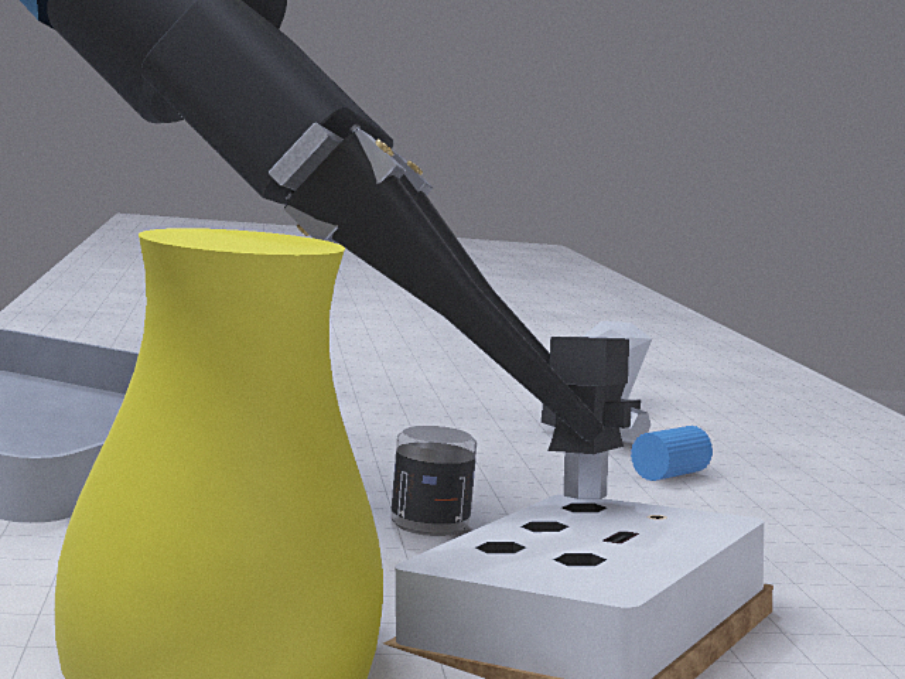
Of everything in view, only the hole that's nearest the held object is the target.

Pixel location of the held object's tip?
(585, 496)

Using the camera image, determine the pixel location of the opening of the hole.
(584, 507)

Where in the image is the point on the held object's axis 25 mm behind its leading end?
(587, 421)

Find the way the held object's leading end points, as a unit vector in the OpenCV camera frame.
[-0.03, 1.00, 0.02]

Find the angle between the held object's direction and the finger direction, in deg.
47 degrees

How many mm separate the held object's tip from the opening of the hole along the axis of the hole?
4 mm

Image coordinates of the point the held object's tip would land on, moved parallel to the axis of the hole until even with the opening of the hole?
(585, 508)

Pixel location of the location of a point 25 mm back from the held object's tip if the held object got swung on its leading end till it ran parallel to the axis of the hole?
(585, 422)

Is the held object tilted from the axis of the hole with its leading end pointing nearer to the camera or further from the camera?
nearer

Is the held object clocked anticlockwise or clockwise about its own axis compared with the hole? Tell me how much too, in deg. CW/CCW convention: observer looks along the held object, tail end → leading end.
anticlockwise, 7 degrees

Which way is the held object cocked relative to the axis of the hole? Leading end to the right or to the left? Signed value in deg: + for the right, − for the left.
-2

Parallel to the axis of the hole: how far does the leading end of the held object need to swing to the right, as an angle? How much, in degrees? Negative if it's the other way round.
+2
